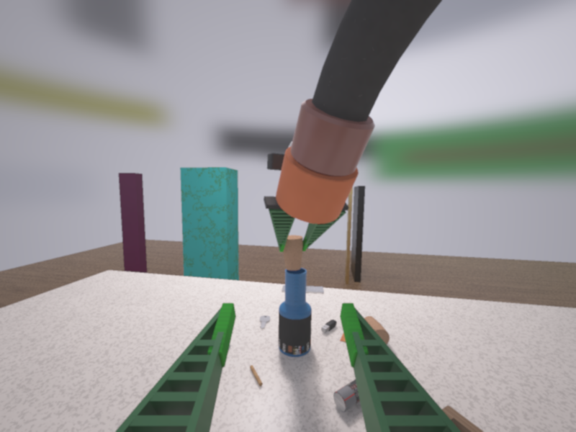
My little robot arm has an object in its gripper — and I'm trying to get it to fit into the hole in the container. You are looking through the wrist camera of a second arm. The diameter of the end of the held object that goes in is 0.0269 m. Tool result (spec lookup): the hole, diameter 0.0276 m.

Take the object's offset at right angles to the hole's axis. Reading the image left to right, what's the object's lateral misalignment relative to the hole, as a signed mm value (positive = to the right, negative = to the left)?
-3.9 mm
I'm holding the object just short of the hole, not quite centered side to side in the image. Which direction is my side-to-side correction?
Rightward.
